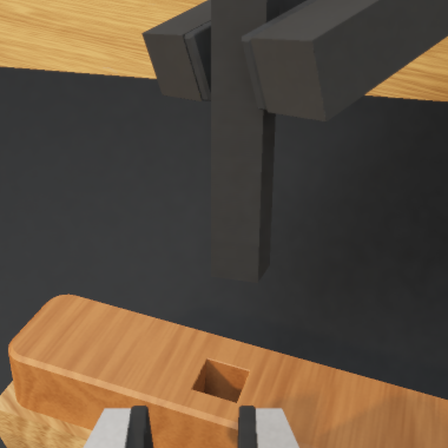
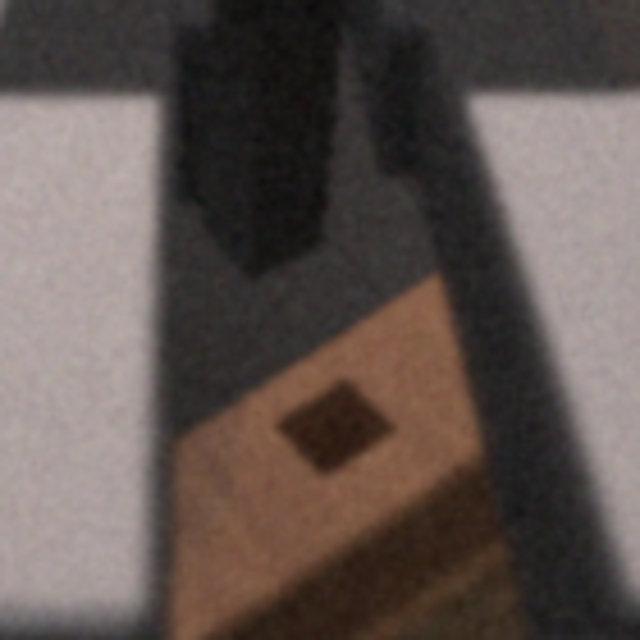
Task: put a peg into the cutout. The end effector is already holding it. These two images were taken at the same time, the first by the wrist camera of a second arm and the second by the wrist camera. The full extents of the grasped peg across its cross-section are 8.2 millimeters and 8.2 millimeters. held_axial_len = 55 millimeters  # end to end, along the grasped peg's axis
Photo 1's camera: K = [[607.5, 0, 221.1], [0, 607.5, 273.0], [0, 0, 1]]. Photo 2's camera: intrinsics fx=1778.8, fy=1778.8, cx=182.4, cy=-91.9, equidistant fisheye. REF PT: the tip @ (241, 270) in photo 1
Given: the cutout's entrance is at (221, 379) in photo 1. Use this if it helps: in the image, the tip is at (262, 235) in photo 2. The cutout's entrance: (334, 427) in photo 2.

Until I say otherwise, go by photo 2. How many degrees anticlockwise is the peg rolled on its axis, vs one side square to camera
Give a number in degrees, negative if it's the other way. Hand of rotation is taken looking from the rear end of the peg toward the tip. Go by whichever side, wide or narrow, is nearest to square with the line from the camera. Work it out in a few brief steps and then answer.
Across its tip, its midline runs from (223, 253) to (299, 217)
Square to the camera, that would run from (217, 232) to (307, 237)
So it's rolled about 35° anticlockwise
=> 35
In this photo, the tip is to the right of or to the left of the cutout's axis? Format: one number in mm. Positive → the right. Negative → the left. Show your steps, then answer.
Tip at (262, 235), cutout at (334, 427)
Gap along the axis ≈ 28.7 mm
Pushed straight in, it lands at (316, 427)
Its miss has a component of 17.8 px to the left
Scale that way ≈ 9.83 px/mm
Offset = 17.8 / 9.83 = 1.8 mm
=> -1.8
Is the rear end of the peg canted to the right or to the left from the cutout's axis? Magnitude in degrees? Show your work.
Tip at (262, 235)
20 mm back along its center line: (269, 79)
If it were straight, that would be at (215, 70)
The difference has a component of 49.2 px to the right
At about 11.97 px/mm, that's 49.2 / 11.97 = 4.1 mm
Its rear end leans asin(4.1 / 20) = 12° that way, so its tip points to the left
=> 12 degrees right
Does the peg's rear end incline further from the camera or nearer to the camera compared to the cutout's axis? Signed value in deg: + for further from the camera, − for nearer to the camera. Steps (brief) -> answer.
If it were straight, the peg would be seen about 46° from end-on
It's seen about 40° from end-on
Its rear end leans 46 - 40 = 6° nearer to the camera, so its tip points further from the camera
=> -6
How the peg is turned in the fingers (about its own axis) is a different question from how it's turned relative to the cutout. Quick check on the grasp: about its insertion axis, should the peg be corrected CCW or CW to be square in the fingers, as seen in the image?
CW
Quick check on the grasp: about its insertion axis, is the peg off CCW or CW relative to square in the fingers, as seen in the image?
CCW
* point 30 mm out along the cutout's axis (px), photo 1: (236, 258)
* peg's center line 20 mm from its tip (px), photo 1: (243, 156)
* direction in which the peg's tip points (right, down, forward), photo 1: [-0.01, 0.92, 0.39]
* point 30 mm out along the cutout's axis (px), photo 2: (279, 224)
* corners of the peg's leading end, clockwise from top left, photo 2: (199, 223), (274, 188), (324, 245), (248, 283)
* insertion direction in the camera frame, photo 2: [0.22, 0.81, 0.55]
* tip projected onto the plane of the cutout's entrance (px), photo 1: (226, 385)
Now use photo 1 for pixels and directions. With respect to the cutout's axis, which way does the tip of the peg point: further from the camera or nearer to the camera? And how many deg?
13 degrees nearer
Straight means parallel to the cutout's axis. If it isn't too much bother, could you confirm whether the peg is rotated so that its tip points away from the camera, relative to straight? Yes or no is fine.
No
